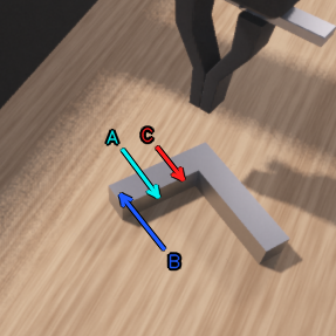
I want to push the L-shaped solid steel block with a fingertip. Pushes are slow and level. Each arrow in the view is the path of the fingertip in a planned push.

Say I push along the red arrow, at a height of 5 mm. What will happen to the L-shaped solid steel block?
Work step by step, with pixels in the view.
The push goes from (157, 147) to (182, 178).
In the view, it goes mostly down.
The center of mass is at (200, 194). Projected to the push's height, it's at (199, 198).
The push's line passes through the center of mass.
Pushing down, through the center of mass, slides it with almost no turn.
Answer: It slides along with almost no turn.
